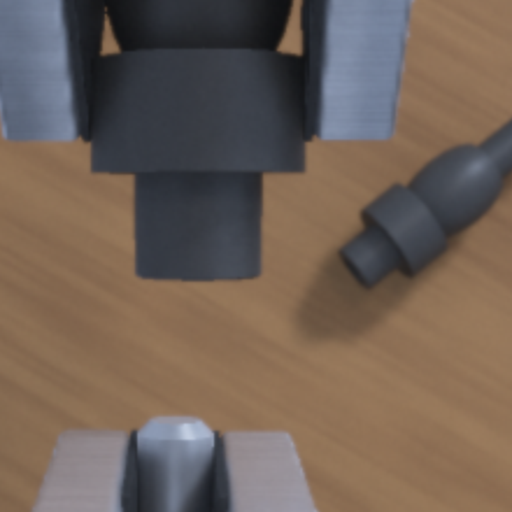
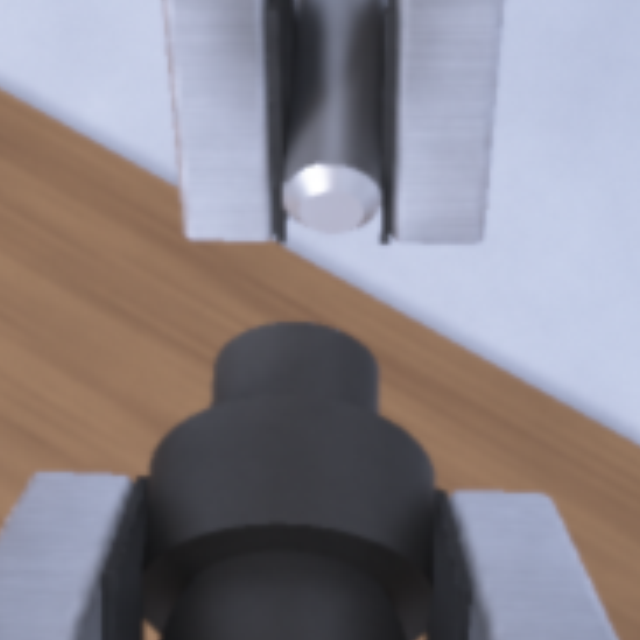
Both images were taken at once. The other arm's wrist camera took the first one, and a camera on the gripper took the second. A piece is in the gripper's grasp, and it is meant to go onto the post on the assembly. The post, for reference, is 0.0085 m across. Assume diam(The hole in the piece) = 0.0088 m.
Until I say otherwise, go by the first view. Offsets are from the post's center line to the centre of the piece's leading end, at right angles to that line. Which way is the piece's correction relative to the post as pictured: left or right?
Left

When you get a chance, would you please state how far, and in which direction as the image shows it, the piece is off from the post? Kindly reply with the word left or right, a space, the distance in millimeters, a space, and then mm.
right 2.3 mm

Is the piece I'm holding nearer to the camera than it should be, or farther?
It's farther than it should be.

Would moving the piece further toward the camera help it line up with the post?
Yes

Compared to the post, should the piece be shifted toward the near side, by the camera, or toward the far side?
Toward the near side, 2.2 mm.
